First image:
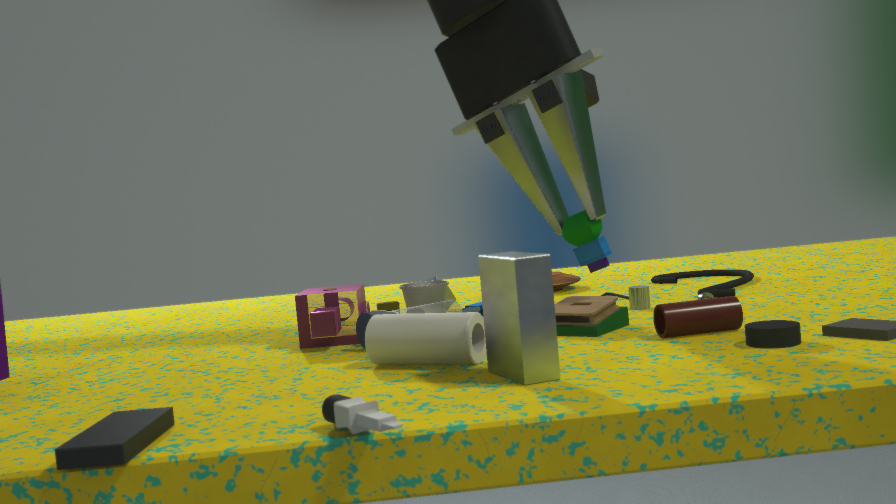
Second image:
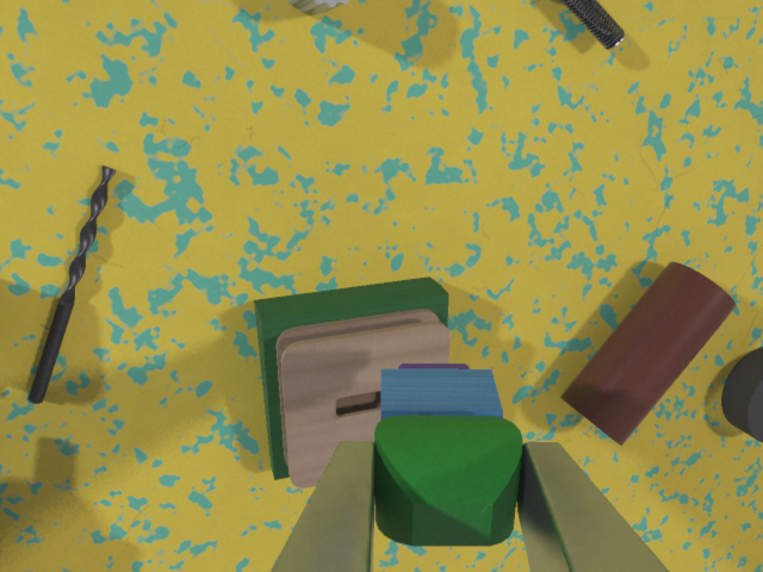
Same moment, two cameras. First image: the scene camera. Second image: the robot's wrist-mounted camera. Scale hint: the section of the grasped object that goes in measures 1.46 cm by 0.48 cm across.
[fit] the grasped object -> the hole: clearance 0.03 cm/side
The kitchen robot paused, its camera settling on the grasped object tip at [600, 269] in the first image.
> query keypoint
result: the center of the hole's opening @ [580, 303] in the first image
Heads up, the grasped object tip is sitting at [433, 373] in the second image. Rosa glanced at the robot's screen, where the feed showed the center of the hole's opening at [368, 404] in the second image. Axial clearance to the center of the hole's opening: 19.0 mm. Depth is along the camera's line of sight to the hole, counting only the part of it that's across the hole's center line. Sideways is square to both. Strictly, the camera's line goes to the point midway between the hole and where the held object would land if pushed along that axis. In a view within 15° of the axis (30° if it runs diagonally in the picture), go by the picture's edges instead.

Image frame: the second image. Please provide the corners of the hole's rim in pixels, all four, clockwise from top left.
[336, 400], [398, 389], [398, 408], [337, 420]
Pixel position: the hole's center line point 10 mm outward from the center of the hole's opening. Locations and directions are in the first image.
[578, 289]
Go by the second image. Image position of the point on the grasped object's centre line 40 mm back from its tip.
[451, 518]
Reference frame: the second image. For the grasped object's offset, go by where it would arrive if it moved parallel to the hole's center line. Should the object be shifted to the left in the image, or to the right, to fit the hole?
It should be shifted to the left.
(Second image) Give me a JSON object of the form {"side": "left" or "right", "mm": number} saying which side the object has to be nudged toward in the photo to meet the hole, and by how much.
{"side": "left", "mm": 15.8}
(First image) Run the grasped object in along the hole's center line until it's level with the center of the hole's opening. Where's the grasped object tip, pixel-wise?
[604, 295]
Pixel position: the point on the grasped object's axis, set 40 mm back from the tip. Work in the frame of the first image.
[576, 215]
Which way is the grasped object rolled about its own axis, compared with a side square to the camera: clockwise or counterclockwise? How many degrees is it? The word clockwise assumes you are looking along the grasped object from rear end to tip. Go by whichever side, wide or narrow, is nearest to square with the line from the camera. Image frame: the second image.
clockwise, 7.7°
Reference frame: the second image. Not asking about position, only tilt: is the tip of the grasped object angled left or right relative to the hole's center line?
right
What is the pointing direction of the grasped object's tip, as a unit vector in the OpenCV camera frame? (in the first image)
[0.40, 0.92, -0.03]
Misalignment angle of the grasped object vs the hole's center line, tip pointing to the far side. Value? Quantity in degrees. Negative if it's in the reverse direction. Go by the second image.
8.7
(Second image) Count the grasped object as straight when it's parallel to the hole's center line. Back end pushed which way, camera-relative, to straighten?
Away from the camera.
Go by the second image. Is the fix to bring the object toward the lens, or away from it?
Away from the lens, 13.5 mm.
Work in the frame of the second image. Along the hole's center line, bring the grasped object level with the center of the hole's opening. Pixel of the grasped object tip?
[402, 329]
